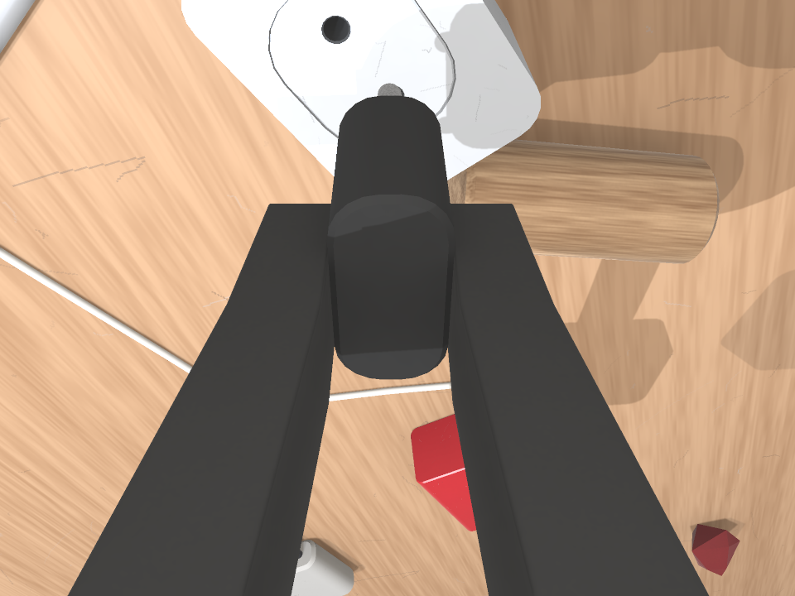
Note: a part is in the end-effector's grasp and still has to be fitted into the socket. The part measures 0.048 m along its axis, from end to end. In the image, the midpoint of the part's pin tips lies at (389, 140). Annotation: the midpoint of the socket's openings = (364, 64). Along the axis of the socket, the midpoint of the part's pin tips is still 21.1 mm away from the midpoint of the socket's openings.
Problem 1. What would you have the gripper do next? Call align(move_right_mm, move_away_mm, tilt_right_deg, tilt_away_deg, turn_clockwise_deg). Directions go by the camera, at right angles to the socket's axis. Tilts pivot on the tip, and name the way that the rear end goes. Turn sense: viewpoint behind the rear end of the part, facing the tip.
align(-3.0, -5.1, 4, 6, -36)
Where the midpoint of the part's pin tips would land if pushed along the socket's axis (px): (381, 85)
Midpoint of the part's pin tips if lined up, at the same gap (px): (370, 119)
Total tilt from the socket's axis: 7°
